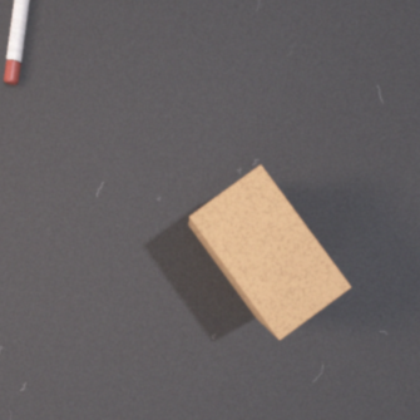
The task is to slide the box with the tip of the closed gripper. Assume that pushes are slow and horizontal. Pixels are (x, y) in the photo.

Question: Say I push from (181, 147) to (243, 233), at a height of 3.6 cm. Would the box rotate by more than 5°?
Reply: No
